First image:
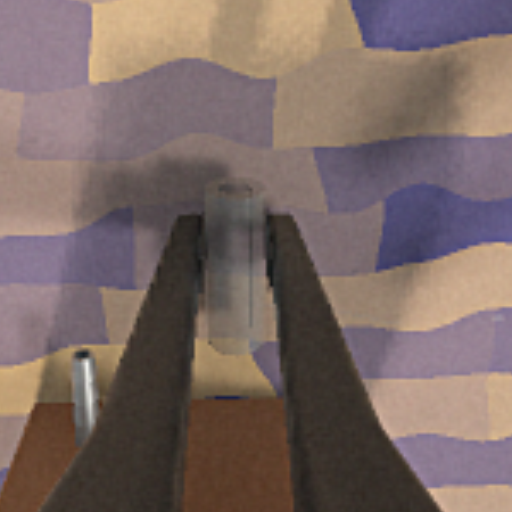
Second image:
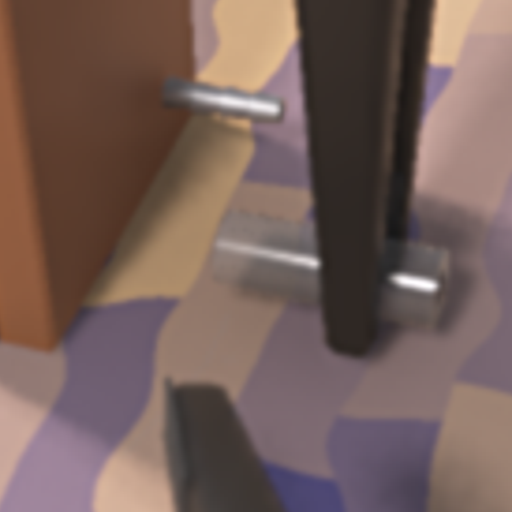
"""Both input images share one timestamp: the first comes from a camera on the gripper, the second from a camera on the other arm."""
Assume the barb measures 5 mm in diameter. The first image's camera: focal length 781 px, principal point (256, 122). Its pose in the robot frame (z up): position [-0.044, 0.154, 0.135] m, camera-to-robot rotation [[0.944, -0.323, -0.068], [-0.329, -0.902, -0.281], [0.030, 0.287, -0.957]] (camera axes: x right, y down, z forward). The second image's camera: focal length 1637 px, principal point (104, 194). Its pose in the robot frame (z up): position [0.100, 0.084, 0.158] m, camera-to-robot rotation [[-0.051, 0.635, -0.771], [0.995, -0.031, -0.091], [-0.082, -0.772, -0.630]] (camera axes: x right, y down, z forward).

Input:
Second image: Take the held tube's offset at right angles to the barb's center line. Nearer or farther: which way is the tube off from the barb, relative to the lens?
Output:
Nearer

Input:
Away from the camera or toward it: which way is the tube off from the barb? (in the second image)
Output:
toward
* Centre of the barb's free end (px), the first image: (82, 354)
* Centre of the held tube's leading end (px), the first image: (236, 340)
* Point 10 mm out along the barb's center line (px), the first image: (78, 304)
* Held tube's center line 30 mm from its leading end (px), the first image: (234, 188)
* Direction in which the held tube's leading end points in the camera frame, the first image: [0.00, 0.96, 0.29]
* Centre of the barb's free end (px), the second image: (281, 111)
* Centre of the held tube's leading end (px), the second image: (223, 246)
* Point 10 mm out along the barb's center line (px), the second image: (347, 122)
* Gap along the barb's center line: 0.2 mm
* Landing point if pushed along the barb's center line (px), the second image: (222, 246)
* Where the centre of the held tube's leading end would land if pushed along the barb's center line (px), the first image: (236, 341)

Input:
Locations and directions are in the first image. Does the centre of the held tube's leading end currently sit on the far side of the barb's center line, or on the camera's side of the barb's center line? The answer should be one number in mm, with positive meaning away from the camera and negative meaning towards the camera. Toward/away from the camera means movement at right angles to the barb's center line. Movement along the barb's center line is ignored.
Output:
0.5
